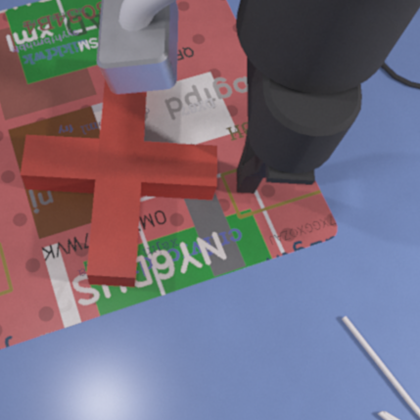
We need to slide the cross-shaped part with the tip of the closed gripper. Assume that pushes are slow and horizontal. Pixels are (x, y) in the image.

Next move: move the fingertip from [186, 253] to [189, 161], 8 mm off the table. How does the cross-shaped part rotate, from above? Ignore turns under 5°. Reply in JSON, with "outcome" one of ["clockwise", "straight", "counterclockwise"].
{"outcome": "counterclockwise"}
